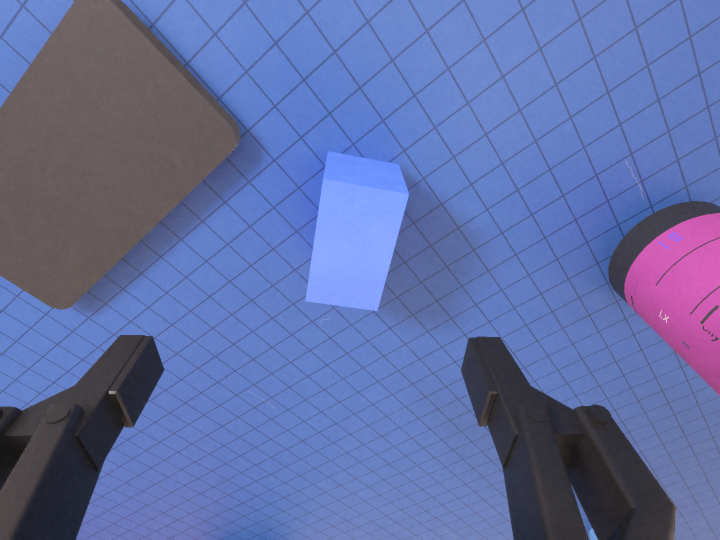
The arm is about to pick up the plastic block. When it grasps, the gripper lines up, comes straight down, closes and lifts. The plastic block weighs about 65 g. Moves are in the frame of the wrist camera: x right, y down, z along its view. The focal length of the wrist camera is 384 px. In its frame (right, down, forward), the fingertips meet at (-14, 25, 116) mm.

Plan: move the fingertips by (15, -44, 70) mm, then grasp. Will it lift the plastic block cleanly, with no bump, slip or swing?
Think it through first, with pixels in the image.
Open fingertips: (266, 230) and (455, 233)
Their height above the table: 10 mm
Way in: clear.
The fingers overlap it by 28 mm from their tips.
Width at the pads: 34 mm
Once gripped, the pads press on it about 5° from head-on.
Weight: about 65 g
Center of mass: (352, 231), 5 mm horizontally from the middle of where it's gripped
The pads can hold that.
Answer: Yes.

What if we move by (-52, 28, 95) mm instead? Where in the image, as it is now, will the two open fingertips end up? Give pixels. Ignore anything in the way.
(155, 367) and (323, 367)

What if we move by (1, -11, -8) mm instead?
(149, 319) and (475, 321)

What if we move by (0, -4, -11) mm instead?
(139, 347) and (474, 348)
